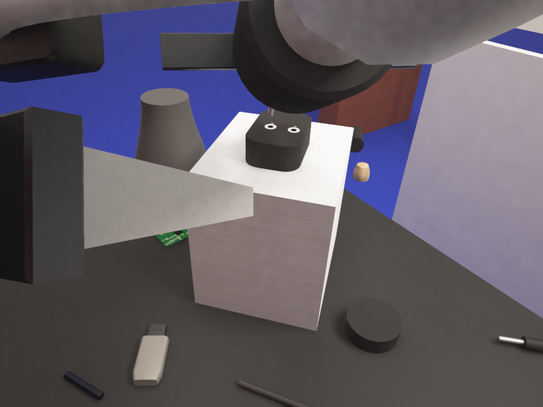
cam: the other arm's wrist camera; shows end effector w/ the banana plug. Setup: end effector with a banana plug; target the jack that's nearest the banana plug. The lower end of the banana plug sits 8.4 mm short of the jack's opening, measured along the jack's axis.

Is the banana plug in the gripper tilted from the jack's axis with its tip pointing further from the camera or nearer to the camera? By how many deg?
Hard to tell from this view: somewhere between 38.0° nearer and 7.0° further. I'd look again from closer, or from another side.

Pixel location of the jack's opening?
(270, 126)

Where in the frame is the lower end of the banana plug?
(270, 115)

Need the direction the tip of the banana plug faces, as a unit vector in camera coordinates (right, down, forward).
[-0.12, 0.85, 0.52]

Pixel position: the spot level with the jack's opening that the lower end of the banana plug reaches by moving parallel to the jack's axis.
(269, 126)
